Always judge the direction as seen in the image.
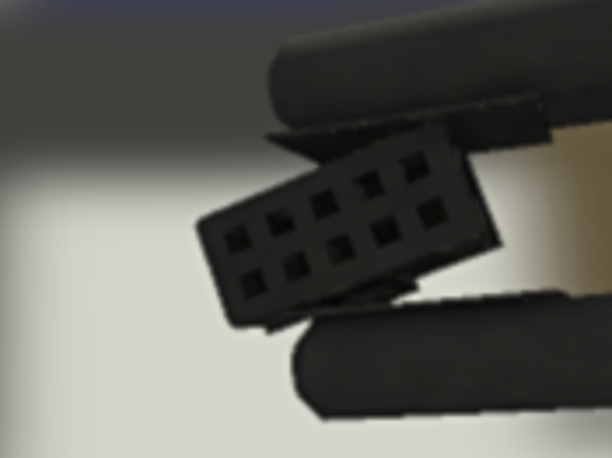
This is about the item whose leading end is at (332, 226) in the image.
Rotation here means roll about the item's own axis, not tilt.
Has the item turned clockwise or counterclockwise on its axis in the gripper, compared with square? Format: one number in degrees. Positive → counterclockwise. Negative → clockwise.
16
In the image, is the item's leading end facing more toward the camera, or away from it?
Toward
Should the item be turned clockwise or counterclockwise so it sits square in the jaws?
Clockwise
